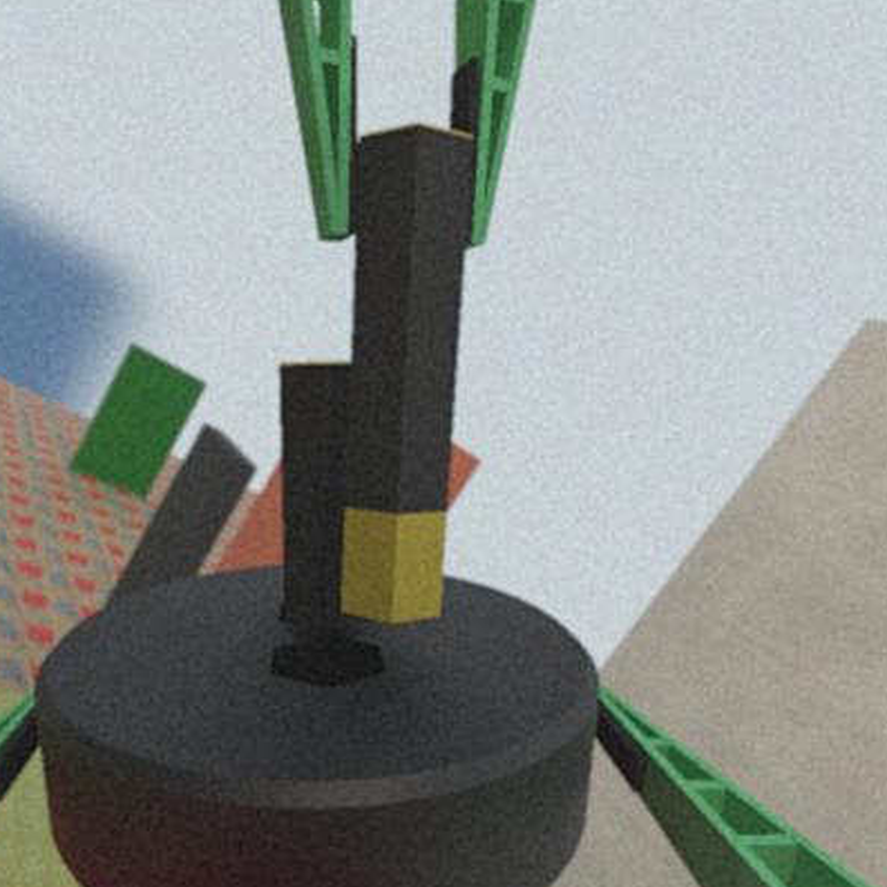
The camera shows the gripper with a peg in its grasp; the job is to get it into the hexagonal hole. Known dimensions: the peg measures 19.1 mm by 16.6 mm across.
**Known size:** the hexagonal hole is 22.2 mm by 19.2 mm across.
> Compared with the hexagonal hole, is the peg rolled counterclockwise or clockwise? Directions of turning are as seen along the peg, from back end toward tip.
clockwise

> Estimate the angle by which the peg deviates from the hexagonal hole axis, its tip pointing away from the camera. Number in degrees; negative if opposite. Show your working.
If it were straight, the peg would be seen about 70° from end-on
It's seen about 72° from end-on
Its back end leans 72 - 70 = 2° away from the camera, so its tip points towards the camera
=> -2

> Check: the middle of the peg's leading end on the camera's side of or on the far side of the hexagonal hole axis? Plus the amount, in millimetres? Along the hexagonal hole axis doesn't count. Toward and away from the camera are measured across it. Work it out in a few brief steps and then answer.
Tip at (389,607), hexagonal hole at (327,659)
Gap along the axis ≈ 7.8 mm
Pushed straight in, it lands at (388,648)
Its miss has a component of 11.5 px away from the camera
Scale that way ≈ 2.32 px/mm
Offset = 11.5 / 2.32 = 5.0 mm
=> far side, 5.0 mm

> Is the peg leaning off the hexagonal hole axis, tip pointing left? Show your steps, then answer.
Tip at (389,607)
50 mm back along its center line: (404,307)
If it were straight, that would be at (394,307)
The difference has a component of 10.7 px right
At about 6.35 px/mm, that's 10.7 / 6.35 = 1.7 mm
Its back end leans asin(1.7 / 50) = 2° that way, so its tip points left
=> yes
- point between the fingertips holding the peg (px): (403,242)
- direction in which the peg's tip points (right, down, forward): [-0.03, 0.97, 0.22]
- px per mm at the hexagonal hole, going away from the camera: 2.4
